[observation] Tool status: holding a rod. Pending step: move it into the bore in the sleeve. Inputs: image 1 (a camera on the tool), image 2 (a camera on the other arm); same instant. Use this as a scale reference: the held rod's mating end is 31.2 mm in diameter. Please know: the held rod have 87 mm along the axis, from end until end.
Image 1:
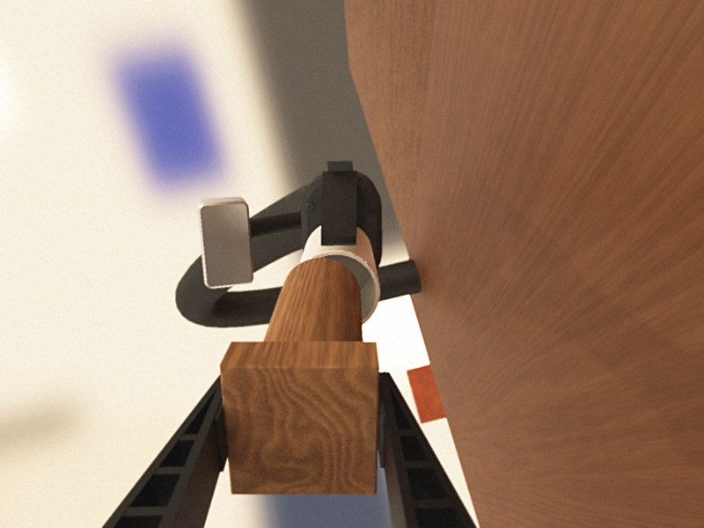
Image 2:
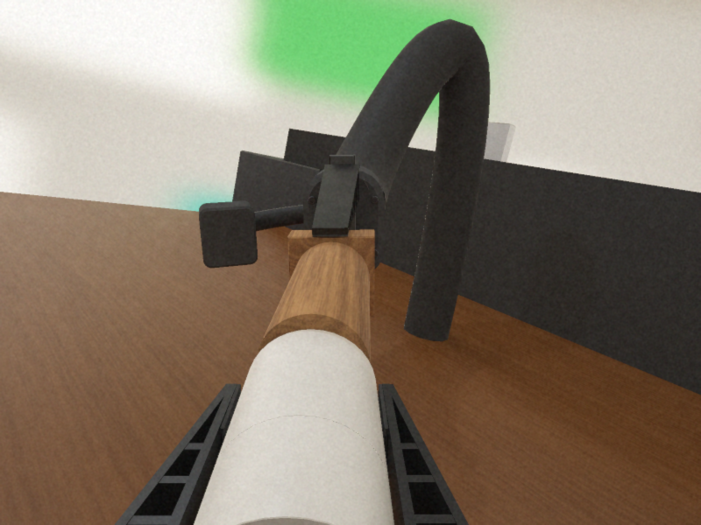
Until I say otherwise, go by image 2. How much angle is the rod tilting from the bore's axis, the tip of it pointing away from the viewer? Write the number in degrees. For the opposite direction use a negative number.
1
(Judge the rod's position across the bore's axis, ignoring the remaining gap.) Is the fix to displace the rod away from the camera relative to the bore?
Yes
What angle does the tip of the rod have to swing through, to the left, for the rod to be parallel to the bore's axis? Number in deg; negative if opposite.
-3
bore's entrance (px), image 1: (336,293)
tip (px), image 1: (321,295)
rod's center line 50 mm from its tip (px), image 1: (312,355)
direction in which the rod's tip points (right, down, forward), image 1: [-0.01, -0.31, 0.95]
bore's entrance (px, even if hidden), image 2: (311,387)
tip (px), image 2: (313,366)
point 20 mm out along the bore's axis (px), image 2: (315,354)
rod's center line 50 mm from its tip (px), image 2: (327,300)
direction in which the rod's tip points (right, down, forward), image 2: [-0.03, 0.29, -0.96]
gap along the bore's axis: 0.9 mm
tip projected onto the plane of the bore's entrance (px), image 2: (313,368)
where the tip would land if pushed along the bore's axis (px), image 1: (321,294)
